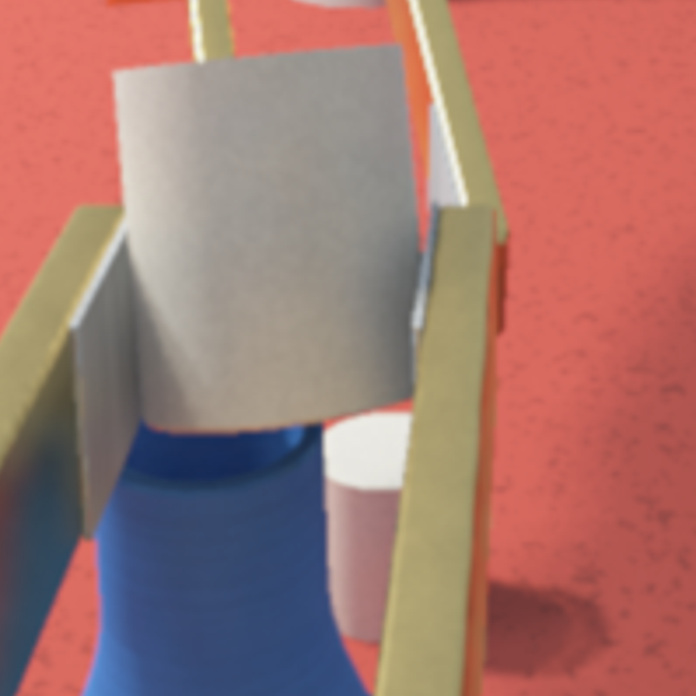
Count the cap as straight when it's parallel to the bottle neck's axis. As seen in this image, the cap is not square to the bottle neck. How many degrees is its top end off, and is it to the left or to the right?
3 degrees, to the left
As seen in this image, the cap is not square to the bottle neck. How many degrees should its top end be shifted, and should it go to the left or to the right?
3 degrees, to the right
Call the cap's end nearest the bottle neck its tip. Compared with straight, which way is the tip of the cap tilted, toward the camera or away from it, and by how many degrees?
Toward the camera, 20°
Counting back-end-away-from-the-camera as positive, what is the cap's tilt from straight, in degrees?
20 degrees
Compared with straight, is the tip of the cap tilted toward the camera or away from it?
The tip is tilted 20° toward the camera.
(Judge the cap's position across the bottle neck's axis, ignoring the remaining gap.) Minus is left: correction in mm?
-7 mm
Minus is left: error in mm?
7 mm
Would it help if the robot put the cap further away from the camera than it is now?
Yes
